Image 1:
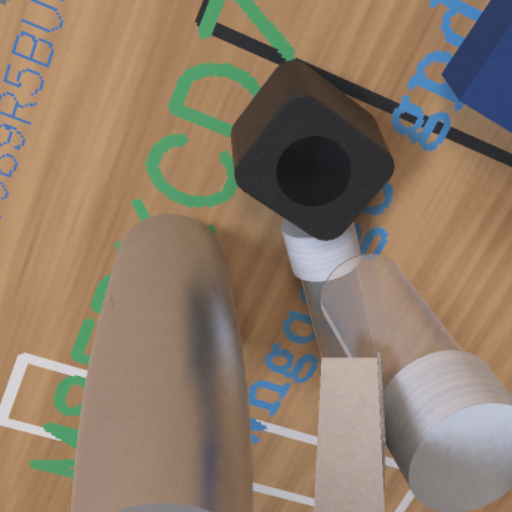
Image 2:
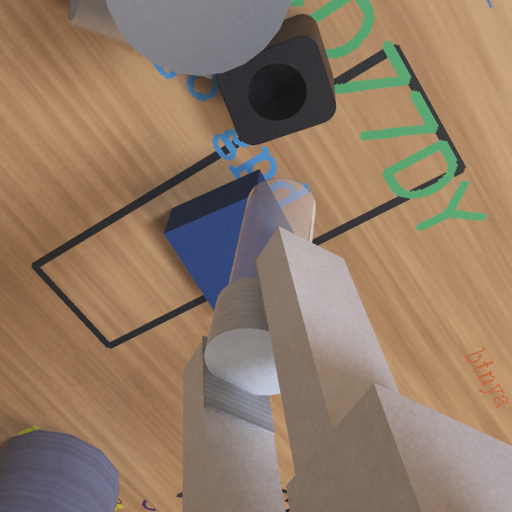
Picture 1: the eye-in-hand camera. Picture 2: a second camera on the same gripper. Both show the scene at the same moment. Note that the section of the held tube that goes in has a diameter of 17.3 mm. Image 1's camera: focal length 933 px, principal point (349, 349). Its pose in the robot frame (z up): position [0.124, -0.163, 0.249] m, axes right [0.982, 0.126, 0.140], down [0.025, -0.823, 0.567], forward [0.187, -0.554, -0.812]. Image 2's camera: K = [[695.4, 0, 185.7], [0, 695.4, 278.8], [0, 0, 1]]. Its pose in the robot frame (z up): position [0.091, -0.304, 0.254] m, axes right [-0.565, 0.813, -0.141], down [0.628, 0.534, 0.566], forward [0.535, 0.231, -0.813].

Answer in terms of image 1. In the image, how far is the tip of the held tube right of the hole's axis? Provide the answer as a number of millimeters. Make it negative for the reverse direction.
3.1
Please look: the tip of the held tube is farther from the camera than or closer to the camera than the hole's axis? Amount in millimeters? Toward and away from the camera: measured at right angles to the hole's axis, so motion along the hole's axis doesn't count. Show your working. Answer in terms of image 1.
Image 1: tip at (361, 291), hole at (313, 172)
Image 2: tip at (281, 203), hole at (276, 92)
Let g be the gap along the axis, d the offset away from image 1's camera, and s the offset to the right in image 1
s ≈ 3.1 mm
In image 1 it looks 24.4 mm out along the axis: 0.42 g + 0.91 d - 0.01 s = 24.4
In image 2 it looks 3.9 mm across the axis (right is positive): -0.97 d - 0.22 s = 3.9
Solving: g = 68.4 mm, d = -4.7 mm
Final answer: 4.7 mm closer
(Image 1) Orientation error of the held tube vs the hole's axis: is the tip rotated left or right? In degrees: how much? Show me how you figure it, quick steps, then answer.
Tip at (361, 291)
50 mm back along its center line: (465, 448)
If it were straight, that would be at (411, 462)
The difference has a component of 56.6 px right
At about 6.61 px/mm, that's 56.6 / 6.61 = 8.6 mm
Its rear end leans asin(8.6 / 50) = 10° that way, so its tip points left
Final answer: 10° left
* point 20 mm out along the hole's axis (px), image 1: (323, 206)
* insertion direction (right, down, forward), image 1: [-0.14, -0.57, 0.81]
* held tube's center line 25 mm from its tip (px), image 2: (270, 269)
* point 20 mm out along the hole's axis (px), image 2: (274, 115)
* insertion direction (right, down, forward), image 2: [0.14, -0.57, 0.81]
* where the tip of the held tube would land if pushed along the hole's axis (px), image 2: (287, 105)
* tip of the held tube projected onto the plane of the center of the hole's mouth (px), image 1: (321, 152)
